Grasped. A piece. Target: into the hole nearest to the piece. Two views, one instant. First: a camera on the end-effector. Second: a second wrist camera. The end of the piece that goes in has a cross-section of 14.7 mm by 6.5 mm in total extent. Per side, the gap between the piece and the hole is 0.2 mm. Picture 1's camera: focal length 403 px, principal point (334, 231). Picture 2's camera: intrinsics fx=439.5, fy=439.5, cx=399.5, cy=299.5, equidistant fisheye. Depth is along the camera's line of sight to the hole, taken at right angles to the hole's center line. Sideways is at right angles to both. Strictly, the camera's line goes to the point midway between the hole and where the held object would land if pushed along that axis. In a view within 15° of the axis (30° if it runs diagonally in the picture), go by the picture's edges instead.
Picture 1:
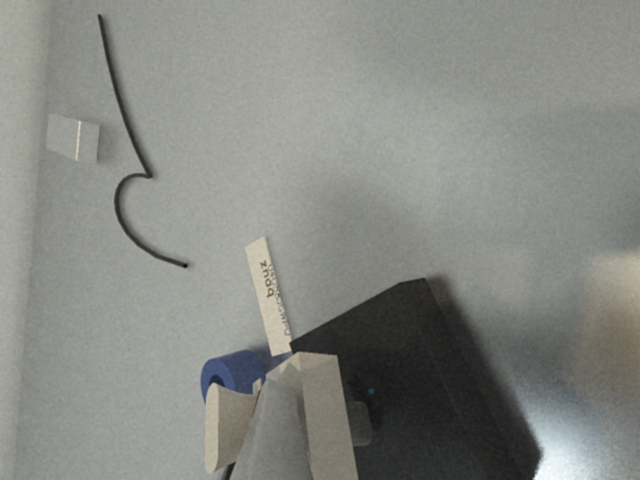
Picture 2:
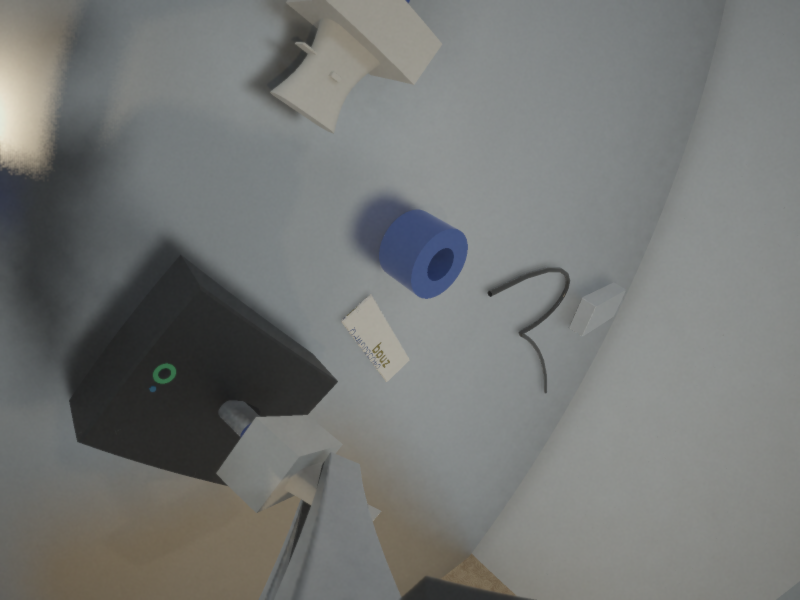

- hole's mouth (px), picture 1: (359, 395)
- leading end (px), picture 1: (364, 422)
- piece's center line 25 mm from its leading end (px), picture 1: (308, 424)
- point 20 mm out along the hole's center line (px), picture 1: (325, 414)
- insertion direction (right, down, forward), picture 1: [0.64, -0.01, 0.77]
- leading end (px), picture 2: (231, 407)
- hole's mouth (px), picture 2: (244, 411)
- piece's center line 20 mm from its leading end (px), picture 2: (273, 447)
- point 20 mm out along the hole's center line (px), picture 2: (271, 451)
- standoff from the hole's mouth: 2.6 mm
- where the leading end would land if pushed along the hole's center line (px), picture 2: (228, 402)
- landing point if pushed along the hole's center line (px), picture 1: (368, 420)
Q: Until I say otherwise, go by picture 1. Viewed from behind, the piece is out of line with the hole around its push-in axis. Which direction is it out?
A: Counterclockwise
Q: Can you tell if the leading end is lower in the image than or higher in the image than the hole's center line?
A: lower
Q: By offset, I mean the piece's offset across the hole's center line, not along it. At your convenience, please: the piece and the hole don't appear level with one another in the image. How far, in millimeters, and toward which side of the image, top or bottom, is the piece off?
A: Toward the bottom, 9.0 mm
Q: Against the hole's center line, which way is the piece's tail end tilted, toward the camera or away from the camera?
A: away
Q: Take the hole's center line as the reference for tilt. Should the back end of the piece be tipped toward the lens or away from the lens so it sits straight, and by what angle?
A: Toward the lens, 2°
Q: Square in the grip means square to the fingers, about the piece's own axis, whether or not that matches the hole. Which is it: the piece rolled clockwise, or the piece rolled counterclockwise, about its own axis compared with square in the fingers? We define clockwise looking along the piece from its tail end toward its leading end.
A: clockwise
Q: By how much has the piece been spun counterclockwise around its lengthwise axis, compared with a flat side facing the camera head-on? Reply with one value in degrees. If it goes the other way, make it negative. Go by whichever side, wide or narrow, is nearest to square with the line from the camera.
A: 14
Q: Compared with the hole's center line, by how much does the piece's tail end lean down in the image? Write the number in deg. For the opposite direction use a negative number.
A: -21
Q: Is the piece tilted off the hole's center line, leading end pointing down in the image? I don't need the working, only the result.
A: yes
